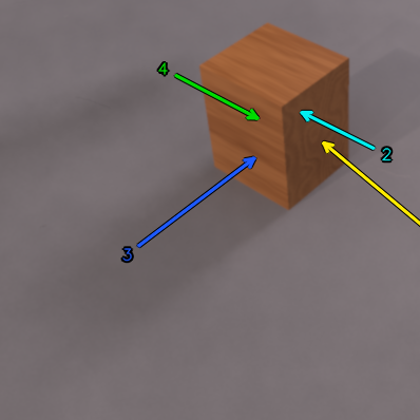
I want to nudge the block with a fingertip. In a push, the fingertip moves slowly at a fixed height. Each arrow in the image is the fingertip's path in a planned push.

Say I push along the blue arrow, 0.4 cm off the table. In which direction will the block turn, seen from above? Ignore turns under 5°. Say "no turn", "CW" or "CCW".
CW
